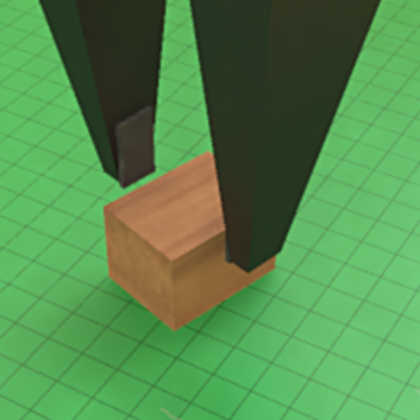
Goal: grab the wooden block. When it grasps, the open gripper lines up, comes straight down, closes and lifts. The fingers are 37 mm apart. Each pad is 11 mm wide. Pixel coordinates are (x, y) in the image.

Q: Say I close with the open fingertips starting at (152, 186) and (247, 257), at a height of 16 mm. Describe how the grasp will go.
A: It's held firmly, and lifts cleanly.
